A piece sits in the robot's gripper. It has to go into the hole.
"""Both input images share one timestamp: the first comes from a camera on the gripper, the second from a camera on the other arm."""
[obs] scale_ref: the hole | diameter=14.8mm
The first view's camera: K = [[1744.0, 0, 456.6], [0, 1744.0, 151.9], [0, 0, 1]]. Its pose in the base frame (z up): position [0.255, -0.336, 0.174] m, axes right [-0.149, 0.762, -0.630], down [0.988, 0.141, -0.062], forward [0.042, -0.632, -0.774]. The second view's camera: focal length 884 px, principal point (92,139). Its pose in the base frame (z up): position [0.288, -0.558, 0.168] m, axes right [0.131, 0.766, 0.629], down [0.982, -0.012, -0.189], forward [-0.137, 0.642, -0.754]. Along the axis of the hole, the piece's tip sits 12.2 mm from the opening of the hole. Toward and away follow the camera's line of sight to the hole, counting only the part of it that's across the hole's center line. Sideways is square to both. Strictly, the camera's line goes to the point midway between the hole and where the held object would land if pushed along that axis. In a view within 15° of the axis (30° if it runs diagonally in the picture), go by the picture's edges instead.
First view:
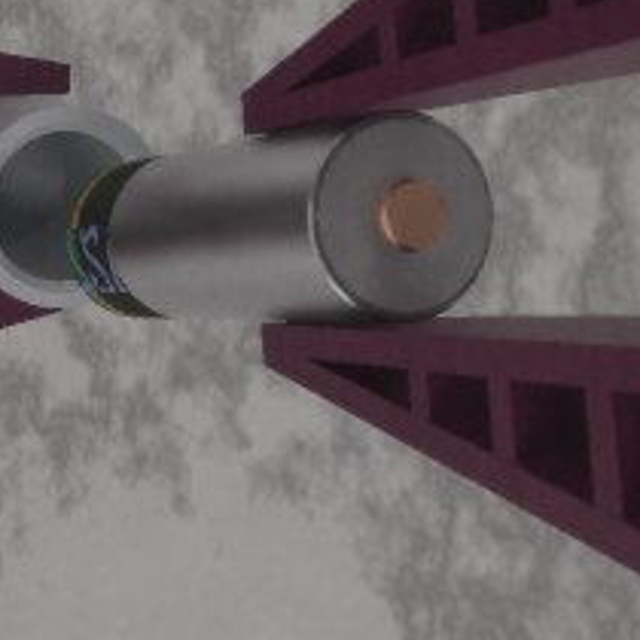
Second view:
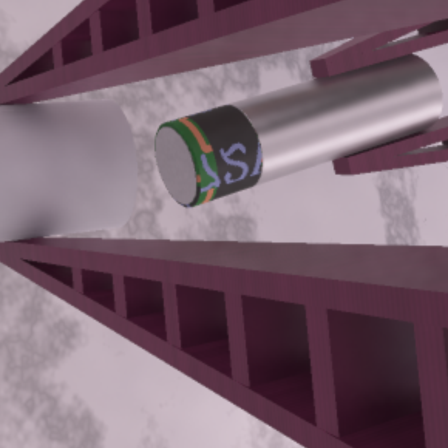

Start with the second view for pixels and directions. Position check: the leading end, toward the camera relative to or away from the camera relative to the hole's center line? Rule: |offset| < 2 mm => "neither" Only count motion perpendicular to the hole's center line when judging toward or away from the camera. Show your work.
The second view: leading end at (174,165), hole at (110,163)
The first view: leading end at (139,239), hole at (68,207)
Let g be the gap along the axis, d the offset away from the second view's camera, and s the offset downward in the second view
s ≈ 1.3 mm
In the second view it looks 10.2 mm out along the axis: 0.92 g - 0.38 d = 10.2
In the first view it looks 7.0 mm out along the axis: 0.35 g + 0.86 d + 0.37 s = 7.0
Solving: g = 12.2 mm, d = 2.6 mm
=> away
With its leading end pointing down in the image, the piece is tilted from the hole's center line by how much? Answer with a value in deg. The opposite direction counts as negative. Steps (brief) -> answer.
Leading end at (174,165)
50 mm back along its center line: (414,91)
If it were straight, that would be at (421,142)
The difference has a component of 52.0 px up in the image
At about 5.53 px/mm, that's 52.0 / 5.53 = 9.4 mm
Its rear end leans asin(9.4 / 50) = 11° that way, so its leading end points down in the image
=> 11
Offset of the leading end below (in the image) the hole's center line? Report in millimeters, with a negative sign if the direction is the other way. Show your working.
Leading end at (174,165), hole at (110,163)
Gap along the axis ≈ 12.2 mm
Pushed straight in, it lands at (104,172)
Its miss has a component of 8.3 px down in the image
Scale that way ≈ 6.5 px/mm
Offset = 8.3 / 6.5 = 1.3 mm
=> 1.3
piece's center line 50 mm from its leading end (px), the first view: (406,215)
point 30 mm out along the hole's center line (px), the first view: (189,259)
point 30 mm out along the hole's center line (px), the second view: (277,148)
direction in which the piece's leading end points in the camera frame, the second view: [-0.90, 0.26, -0.36]
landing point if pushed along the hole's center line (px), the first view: (94,220)
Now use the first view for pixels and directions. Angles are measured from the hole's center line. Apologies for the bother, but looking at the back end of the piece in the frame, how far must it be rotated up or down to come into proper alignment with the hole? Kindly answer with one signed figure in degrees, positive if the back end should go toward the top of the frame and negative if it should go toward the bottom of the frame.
-10°
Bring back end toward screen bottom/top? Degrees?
Toward screen bottom, 10°
